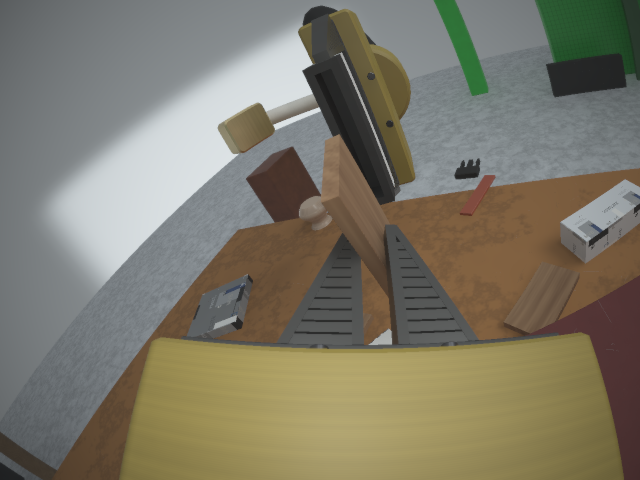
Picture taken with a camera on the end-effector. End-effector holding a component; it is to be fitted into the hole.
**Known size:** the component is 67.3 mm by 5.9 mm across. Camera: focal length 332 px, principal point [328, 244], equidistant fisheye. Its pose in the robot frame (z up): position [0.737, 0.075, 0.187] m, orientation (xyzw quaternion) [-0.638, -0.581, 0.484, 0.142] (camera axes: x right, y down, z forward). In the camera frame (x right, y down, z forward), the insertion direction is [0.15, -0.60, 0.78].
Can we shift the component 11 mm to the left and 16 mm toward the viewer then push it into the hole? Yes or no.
No. Swing the component's rear end 8° to the left and 10° toward the viewer, pivoting on its leading end. Turn it 3° clockwise, as seen from its rear end. Then make that move, and slide it straight in.
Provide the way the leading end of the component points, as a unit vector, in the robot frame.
[-0.98, -0.02, 0.22]
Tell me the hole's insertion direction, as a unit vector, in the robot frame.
[-1.00, 0.00, 0.00]
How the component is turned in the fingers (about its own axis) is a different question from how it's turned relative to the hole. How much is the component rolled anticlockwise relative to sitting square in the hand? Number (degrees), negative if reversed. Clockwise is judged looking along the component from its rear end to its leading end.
27
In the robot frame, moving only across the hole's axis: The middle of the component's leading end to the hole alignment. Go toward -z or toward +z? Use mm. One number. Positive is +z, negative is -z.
20
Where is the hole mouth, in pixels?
[352, 138]
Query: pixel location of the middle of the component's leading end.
[368, 198]
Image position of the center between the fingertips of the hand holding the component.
[371, 231]
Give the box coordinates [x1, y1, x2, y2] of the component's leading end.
[325, 133, 400, 247]
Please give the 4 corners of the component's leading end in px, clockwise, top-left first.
[325, 140], [339, 133], [400, 243], [389, 247]
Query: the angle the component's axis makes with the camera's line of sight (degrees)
41
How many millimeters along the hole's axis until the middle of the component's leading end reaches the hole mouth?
27 mm
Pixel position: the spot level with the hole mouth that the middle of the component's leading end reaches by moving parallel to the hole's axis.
[370, 172]
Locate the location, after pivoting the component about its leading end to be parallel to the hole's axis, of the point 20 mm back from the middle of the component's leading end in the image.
[366, 224]
